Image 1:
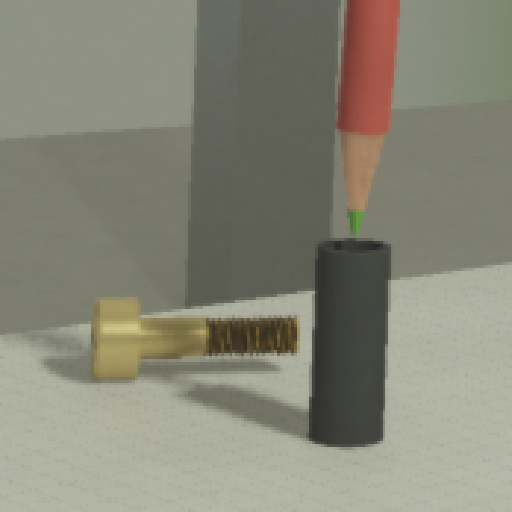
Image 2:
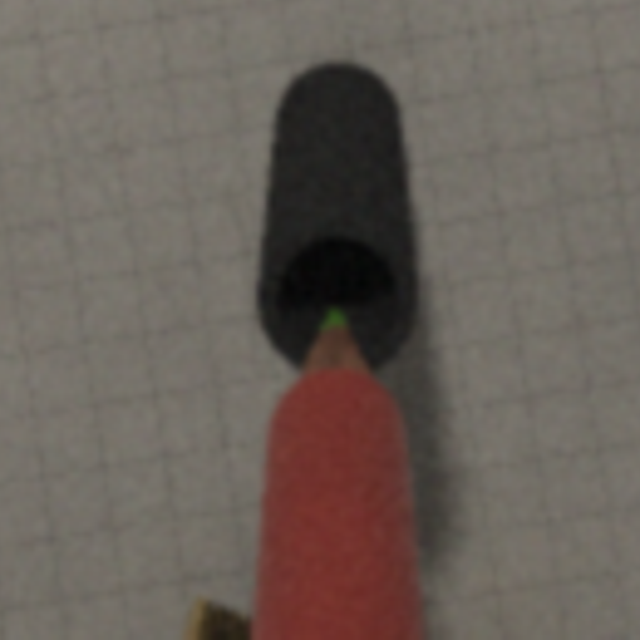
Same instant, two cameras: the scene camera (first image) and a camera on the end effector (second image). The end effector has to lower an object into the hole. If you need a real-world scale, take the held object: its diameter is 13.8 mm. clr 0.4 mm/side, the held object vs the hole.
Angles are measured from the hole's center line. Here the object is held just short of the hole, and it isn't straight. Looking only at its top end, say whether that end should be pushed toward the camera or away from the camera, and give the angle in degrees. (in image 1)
Away from the camera, 4.5°

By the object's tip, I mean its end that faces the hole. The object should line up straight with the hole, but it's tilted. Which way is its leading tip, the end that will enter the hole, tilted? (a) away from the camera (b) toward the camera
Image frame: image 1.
a

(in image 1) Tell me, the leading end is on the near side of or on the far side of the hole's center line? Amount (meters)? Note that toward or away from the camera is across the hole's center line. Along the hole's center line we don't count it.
far side, 0.0008 m

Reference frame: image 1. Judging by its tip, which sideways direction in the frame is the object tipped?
Left

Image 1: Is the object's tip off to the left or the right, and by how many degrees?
The left, 2.0°
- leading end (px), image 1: (354, 235)
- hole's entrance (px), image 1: (354, 245)
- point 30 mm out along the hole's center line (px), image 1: (359, 132)
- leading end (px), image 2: (335, 317)
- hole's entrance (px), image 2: (337, 298)
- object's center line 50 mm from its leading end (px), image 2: (337, 571)
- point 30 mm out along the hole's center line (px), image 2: (337, 453)
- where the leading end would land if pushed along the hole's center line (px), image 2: (335, 305)
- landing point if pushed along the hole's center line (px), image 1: (353, 245)
